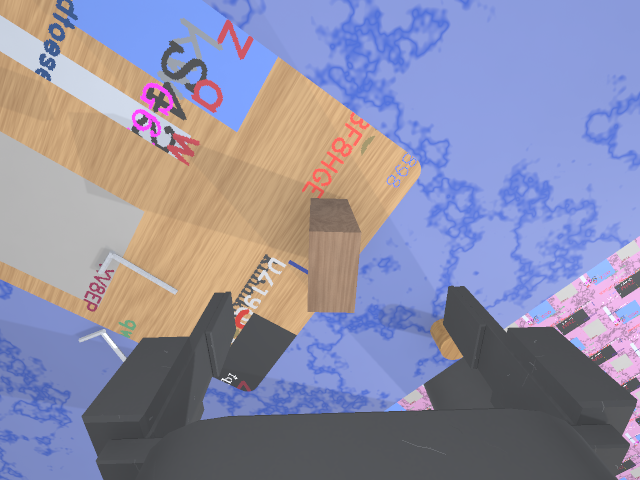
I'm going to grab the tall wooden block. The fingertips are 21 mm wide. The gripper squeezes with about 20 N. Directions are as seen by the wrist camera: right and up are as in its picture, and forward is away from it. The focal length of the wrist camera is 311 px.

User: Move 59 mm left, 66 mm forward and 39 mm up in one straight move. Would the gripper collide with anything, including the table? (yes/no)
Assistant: yes
